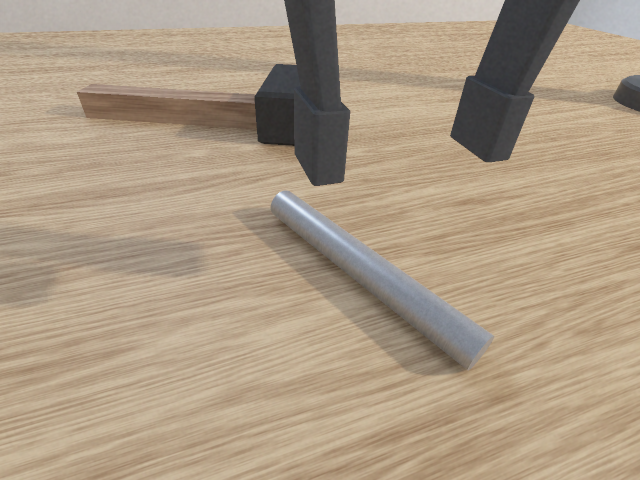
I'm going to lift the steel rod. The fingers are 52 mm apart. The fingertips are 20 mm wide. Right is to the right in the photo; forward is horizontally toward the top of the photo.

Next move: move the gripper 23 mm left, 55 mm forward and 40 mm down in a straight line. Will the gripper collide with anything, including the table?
No.
